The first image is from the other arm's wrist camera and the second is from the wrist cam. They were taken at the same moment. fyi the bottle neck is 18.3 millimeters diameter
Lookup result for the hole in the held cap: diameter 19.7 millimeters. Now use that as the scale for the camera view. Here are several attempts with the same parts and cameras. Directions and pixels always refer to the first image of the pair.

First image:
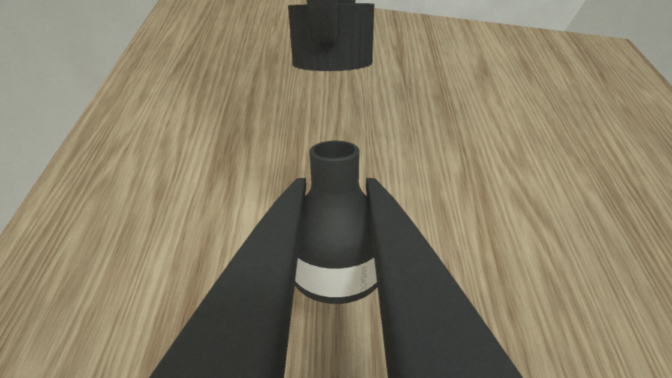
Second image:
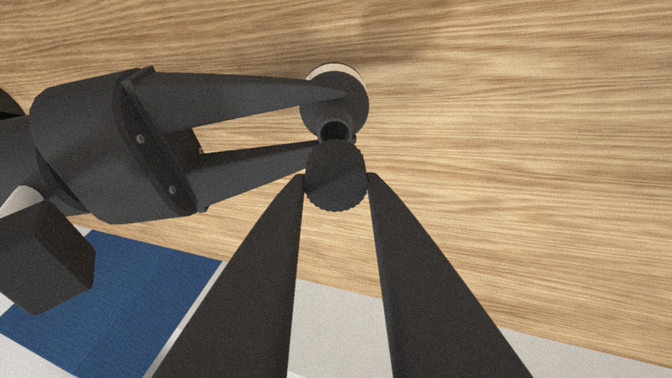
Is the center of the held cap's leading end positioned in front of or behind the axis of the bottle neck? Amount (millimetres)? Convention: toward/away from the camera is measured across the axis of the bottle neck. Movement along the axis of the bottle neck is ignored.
0.0 mm

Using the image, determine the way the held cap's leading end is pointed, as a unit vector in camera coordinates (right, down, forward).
[0.02, 0.87, 0.50]

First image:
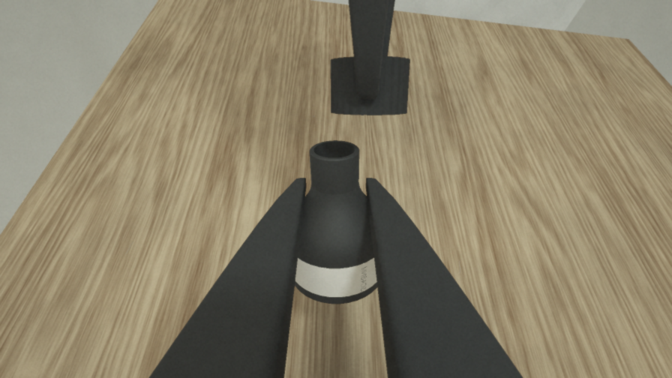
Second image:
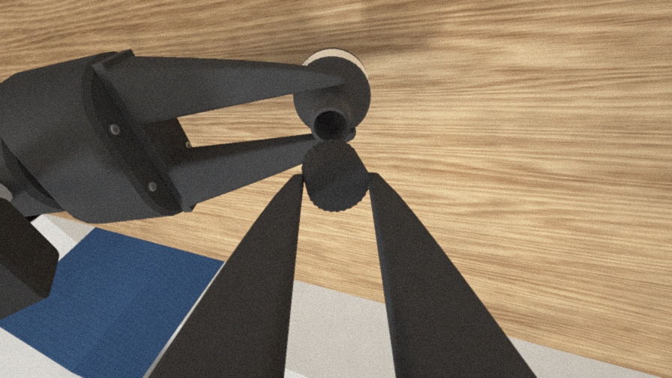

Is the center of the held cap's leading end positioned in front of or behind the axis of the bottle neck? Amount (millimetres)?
1.8 mm in front

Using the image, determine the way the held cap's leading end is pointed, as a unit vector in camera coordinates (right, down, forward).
[0.00, 0.96, 0.28]

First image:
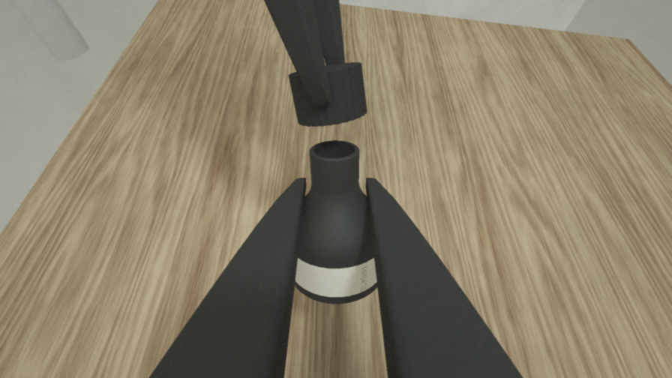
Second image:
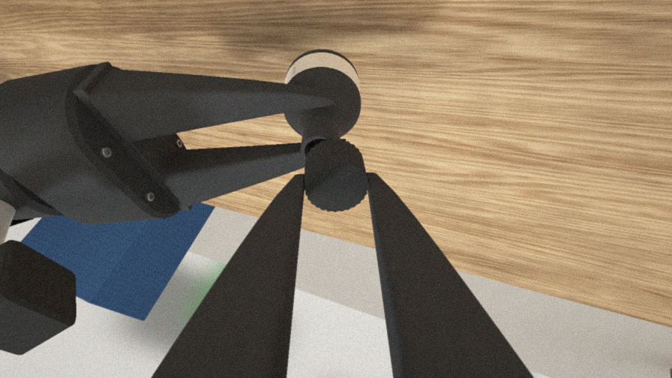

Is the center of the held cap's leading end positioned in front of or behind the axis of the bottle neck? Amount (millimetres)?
6.2 mm behind

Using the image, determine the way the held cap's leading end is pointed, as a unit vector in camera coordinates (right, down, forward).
[0.15, 0.90, 0.42]

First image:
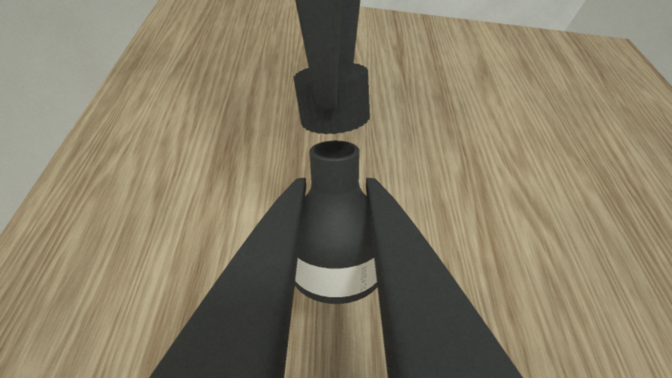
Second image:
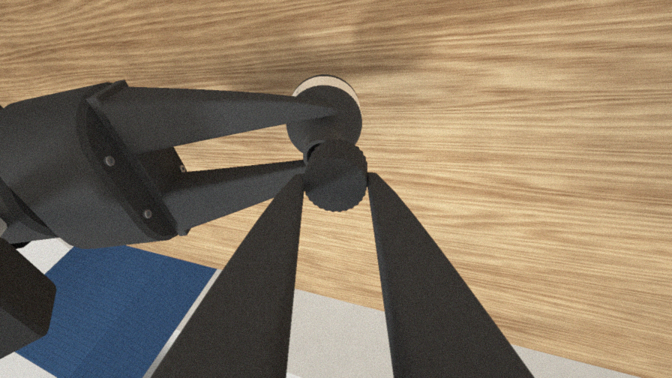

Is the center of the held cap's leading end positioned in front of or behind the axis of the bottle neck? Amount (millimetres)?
6.9 mm behind

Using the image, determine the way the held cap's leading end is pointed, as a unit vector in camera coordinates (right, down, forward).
[0.10, 0.81, 0.57]
